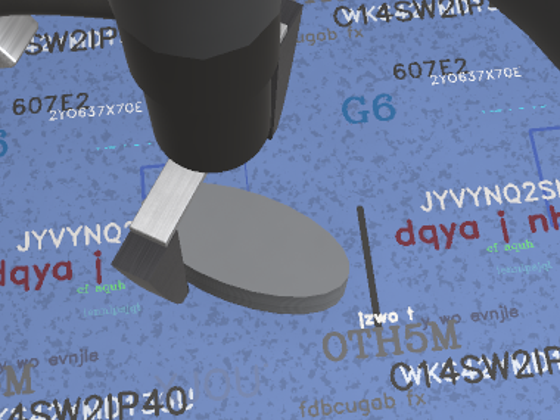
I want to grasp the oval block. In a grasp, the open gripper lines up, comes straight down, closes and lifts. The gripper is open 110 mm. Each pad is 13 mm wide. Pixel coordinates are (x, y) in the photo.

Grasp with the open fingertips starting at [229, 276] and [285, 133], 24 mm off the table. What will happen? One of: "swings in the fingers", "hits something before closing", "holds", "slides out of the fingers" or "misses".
hits something before closing
